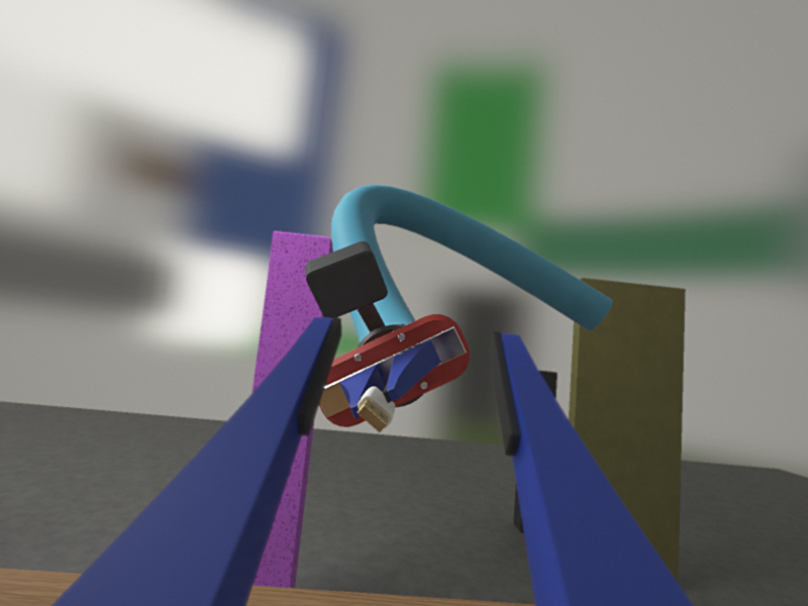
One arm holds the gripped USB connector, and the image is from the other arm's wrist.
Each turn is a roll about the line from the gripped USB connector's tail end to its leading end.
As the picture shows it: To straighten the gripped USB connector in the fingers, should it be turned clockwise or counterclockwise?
Clockwise
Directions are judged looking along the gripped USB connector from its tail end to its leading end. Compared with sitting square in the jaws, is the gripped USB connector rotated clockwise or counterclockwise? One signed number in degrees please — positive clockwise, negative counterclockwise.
24.1
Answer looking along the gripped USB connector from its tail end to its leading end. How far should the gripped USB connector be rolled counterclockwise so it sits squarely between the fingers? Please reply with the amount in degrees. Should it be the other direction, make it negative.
24.1
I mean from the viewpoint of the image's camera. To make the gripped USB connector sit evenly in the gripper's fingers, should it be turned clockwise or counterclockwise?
Clockwise
